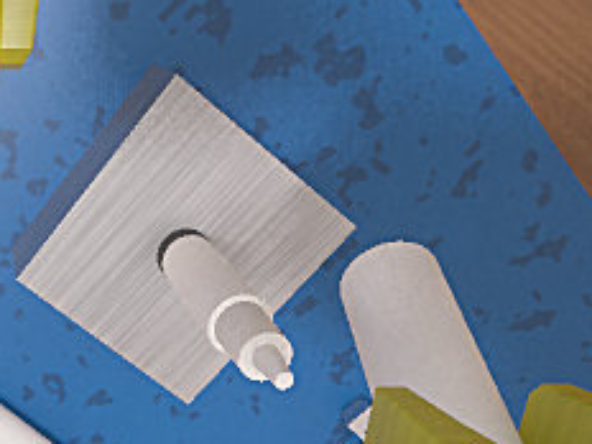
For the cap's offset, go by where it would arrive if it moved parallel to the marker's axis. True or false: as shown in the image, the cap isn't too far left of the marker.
True
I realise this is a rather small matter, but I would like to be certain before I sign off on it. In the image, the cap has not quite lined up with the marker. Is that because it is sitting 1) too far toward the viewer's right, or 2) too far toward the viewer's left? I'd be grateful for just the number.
1
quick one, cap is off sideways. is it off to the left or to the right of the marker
to the right
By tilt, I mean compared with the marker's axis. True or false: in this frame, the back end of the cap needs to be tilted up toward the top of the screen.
True
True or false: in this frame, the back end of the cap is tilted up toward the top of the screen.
False
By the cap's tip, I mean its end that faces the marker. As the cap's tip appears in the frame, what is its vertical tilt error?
Tip tilted up
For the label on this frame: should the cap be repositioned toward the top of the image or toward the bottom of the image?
Bottom
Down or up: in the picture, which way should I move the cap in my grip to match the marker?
down
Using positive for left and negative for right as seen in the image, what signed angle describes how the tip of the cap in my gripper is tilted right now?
-8°
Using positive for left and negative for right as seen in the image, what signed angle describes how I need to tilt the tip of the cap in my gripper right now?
8°
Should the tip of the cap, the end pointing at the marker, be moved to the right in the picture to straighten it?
No
